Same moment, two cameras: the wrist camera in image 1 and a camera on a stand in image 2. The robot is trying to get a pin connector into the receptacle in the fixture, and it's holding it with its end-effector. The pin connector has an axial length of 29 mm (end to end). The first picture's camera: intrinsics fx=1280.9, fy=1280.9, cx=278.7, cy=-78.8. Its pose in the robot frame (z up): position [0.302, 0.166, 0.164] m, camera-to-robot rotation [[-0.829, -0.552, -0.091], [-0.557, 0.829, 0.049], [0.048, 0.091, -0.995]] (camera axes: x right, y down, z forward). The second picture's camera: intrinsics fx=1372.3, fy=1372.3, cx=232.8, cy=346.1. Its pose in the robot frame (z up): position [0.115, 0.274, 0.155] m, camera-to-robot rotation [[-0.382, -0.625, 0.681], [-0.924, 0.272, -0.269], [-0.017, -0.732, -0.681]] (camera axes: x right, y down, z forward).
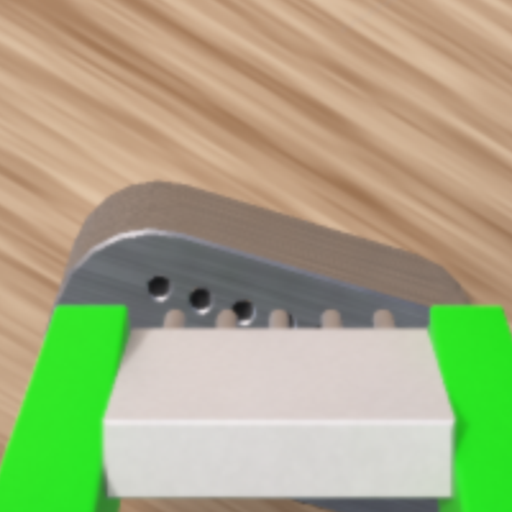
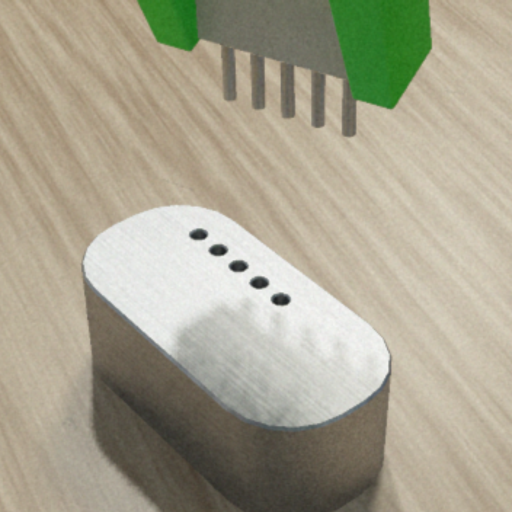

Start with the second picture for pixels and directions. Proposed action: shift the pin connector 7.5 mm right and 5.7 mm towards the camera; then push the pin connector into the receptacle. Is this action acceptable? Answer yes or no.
No. That move goes the wrong way. Tilt the pin connector's tail end 3 deg towards the camera, pivoting on its leading end. Twist it 18 deg clockwise, as seen from its tail end. Shift the pin connector 7.5 mm left and 5.7 mm towards the camera. Then guide it straight in.
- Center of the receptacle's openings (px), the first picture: (242, 312)
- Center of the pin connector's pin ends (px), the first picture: (279, 319)
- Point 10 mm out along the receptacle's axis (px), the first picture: (244, 348)
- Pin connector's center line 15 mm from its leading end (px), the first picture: (279, 383)
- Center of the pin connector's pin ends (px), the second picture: (288, 115)
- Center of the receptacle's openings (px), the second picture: (238, 266)
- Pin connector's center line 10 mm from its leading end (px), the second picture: (287, 53)
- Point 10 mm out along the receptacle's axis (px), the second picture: (237, 214)
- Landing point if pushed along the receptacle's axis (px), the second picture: (286, 242)
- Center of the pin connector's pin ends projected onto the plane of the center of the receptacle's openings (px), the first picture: (269, 238)
